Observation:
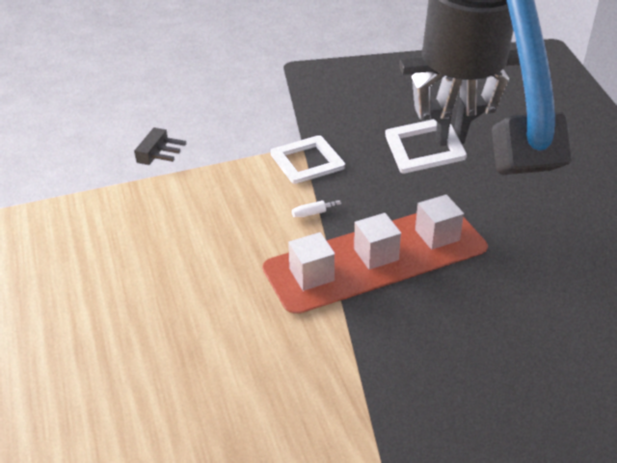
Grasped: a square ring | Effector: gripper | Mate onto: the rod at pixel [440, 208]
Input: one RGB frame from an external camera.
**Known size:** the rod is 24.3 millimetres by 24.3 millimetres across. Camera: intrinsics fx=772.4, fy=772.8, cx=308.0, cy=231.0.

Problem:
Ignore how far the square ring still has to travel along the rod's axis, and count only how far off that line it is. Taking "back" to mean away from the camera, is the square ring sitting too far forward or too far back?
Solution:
too far back
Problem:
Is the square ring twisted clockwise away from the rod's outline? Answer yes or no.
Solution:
Yes
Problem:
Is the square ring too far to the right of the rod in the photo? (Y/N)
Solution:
N
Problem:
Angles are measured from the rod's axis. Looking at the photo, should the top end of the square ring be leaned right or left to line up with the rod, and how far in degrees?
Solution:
Right, 6°
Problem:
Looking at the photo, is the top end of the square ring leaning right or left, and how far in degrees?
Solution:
Left, 6°
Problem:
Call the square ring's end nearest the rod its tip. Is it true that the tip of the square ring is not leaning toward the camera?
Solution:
Yes
